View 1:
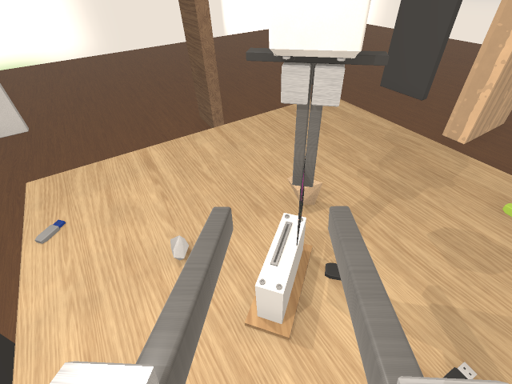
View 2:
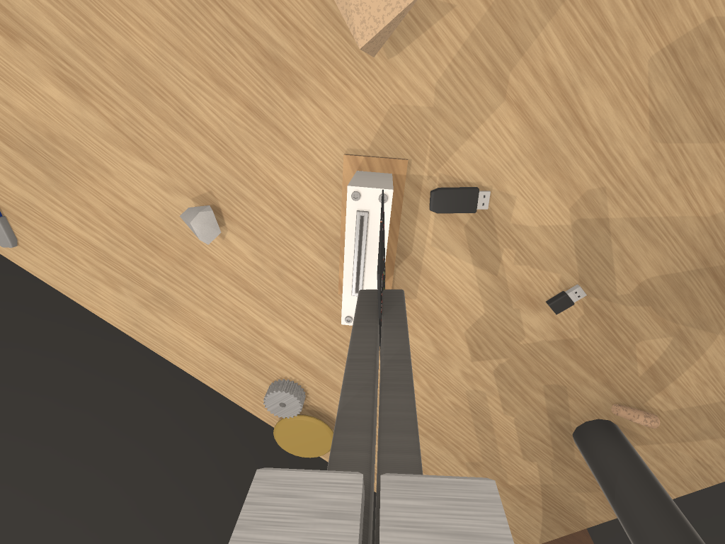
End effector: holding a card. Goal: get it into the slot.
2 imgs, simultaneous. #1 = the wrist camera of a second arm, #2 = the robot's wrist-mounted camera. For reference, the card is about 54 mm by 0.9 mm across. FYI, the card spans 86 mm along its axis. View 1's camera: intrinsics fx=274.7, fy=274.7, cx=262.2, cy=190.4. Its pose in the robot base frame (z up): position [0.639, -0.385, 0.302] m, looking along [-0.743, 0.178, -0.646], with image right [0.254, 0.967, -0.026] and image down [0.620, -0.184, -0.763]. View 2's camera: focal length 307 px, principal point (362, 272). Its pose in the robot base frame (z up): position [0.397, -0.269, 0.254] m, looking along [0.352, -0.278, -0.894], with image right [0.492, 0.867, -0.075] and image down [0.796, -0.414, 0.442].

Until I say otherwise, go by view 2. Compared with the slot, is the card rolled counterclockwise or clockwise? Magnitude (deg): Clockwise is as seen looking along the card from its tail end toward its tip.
7 deg counterclockwise
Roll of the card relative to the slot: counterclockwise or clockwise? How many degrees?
7 deg counterclockwise
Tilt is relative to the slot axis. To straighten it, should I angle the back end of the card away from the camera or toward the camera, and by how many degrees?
Toward the camera, 6 degrees
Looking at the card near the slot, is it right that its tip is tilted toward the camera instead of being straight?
Yes
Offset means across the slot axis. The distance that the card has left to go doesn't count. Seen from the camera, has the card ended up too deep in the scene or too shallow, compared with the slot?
Too shallow
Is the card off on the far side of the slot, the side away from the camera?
No
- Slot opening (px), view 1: (282, 241)
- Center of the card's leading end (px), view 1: (299, 224)
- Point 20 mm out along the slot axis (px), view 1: (282, 228)
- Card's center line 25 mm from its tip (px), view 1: (300, 210)
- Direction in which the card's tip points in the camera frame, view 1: [0.05, 0.69, 0.72]
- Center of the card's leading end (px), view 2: (383, 233)
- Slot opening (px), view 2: (359, 257)
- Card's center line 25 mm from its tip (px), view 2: (383, 254)
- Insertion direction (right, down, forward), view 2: [0.08, -0.44, 0.89]
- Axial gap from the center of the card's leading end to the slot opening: 9 mm
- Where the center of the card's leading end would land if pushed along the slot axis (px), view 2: (384, 229)
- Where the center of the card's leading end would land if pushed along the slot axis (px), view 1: (299, 230)
